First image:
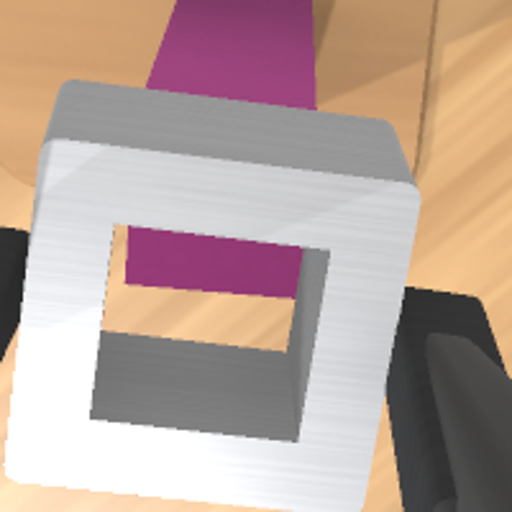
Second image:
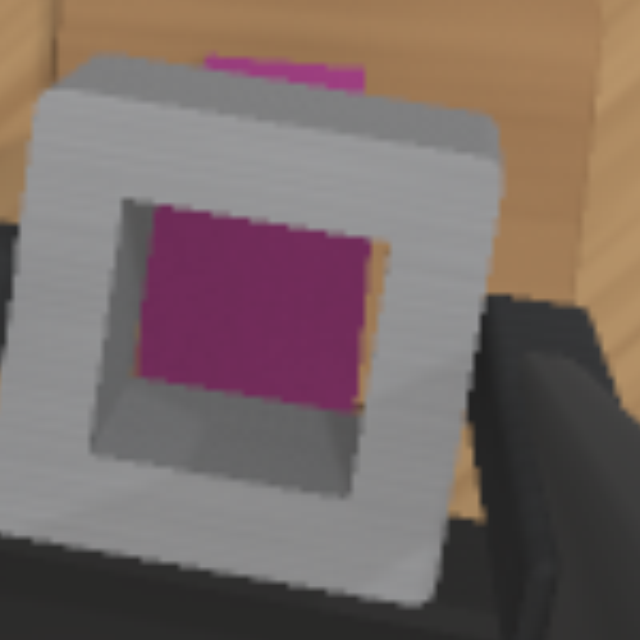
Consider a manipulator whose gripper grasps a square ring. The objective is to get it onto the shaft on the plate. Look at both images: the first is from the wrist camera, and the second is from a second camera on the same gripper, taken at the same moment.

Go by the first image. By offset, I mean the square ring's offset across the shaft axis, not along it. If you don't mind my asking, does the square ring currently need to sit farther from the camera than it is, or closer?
closer

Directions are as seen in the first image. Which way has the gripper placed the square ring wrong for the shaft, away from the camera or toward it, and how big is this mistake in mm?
Away from the camera, 3 mm.

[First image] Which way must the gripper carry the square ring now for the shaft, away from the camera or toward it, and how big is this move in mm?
Toward the camera, 3 mm.

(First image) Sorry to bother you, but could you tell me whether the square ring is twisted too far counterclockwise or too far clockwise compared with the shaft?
Clockwise

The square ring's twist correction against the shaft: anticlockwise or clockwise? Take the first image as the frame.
The twist correction is anticlockwise.

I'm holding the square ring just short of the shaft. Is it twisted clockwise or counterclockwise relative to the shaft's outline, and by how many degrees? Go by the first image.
Clockwise, 4 degrees.

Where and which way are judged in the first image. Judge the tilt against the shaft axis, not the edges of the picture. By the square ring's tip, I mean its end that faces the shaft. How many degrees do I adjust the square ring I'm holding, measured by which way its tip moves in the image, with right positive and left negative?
4°

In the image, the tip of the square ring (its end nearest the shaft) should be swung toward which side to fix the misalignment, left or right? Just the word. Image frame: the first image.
right

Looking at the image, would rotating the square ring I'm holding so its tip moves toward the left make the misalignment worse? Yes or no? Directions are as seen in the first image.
Yes
